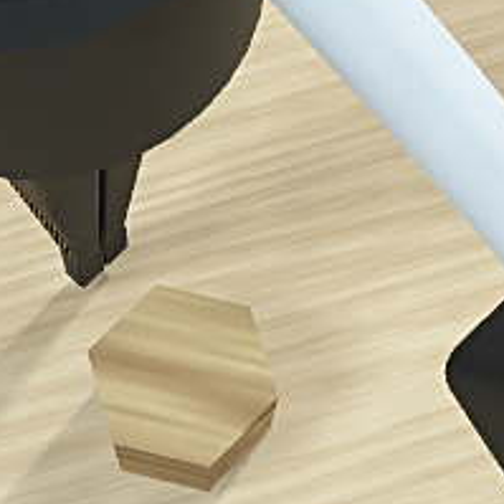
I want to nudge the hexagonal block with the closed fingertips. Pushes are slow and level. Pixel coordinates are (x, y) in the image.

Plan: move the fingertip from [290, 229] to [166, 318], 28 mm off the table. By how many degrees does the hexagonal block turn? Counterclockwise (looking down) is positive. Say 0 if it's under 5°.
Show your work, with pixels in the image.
In the image, it goes mostly left.
The center of mass is at [182, 391]. Projected to the push's height, it's at [182, 379].
The push's line passes above the center of mass.
Pushing left, above the center of mass, turns it counterclockwise.
Answer: 27
